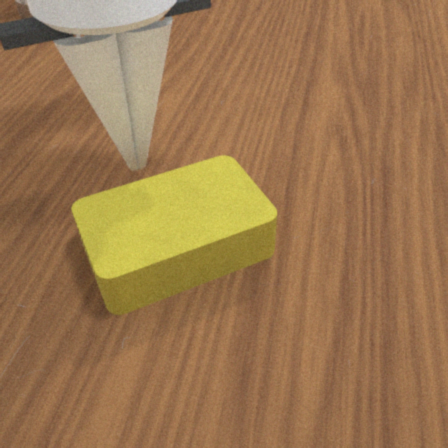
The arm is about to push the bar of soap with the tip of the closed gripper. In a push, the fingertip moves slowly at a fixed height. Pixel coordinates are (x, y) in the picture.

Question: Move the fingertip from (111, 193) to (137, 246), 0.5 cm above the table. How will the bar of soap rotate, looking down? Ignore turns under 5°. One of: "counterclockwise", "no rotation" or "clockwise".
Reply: counterclockwise
